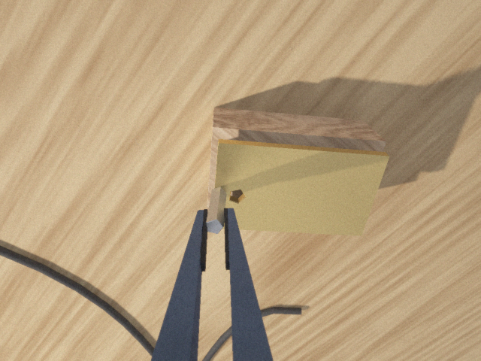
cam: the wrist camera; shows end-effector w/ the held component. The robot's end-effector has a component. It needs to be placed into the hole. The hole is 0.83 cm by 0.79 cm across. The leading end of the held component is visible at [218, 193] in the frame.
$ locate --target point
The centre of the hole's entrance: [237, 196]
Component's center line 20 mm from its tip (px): [216, 213]
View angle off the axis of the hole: 32°
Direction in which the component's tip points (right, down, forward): [0.00, -0.44, 0.90]
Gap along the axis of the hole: 0.4 mm
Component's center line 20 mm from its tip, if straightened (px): [218, 215]
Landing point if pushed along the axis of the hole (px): [218, 192]
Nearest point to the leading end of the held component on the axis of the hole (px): [237, 197]

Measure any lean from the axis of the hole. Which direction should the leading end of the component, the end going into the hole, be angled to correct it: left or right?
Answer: left

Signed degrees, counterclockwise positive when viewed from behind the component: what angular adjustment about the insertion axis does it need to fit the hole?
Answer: -8

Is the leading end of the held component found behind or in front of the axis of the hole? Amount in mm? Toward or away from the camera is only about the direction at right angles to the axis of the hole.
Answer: 2.8 mm in front

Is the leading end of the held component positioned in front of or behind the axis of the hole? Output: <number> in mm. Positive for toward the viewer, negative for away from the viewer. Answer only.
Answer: 2.8

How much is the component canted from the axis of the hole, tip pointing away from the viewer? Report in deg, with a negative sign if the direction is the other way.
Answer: 3

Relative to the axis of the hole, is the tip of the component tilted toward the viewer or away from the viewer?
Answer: Away
